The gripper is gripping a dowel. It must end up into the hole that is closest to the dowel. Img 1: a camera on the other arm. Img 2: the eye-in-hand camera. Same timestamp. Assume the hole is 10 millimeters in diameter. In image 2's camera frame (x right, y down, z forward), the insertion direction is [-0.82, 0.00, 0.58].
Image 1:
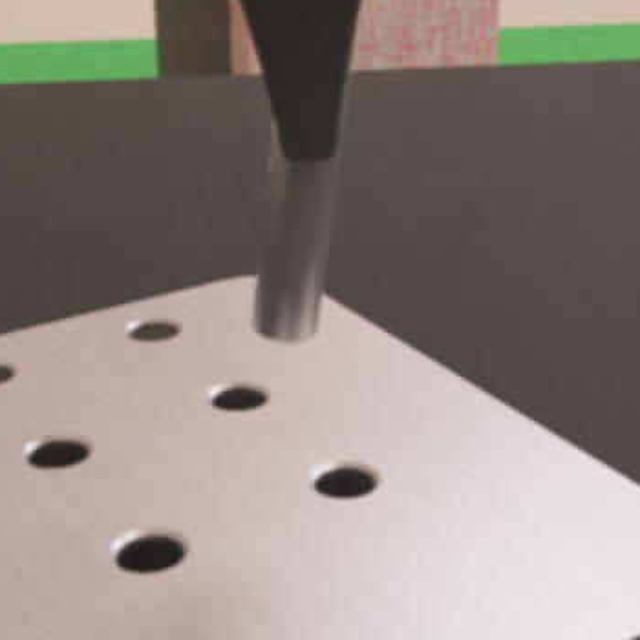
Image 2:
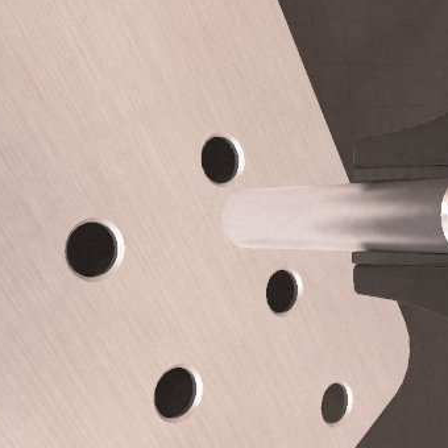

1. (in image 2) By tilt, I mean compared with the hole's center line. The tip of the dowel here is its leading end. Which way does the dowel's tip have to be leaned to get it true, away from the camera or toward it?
Toward

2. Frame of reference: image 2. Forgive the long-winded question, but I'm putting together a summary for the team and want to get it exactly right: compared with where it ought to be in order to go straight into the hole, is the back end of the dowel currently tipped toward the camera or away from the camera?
Toward

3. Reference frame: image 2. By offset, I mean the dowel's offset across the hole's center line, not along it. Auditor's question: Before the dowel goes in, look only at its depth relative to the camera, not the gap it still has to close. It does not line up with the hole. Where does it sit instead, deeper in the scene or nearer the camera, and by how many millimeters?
Deeper in the scene, 9 mm

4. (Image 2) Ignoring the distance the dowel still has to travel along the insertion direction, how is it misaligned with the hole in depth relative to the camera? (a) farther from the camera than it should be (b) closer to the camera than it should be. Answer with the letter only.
a

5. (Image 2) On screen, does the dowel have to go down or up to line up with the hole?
Down

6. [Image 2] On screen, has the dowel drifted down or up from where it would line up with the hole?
Up
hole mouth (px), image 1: (344, 479)
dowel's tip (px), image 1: (283, 333)
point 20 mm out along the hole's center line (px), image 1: (344, 366)
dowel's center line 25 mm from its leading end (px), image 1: (302, 172)
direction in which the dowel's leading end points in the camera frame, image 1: [-0.13, 0.92, 0.36]
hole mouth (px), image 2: (95, 249)
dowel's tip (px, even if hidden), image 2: (243, 218)
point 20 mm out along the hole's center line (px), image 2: (165, 252)
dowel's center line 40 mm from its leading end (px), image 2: (420, 215)
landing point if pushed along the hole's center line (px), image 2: (140, 218)
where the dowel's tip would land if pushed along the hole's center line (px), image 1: (286, 499)
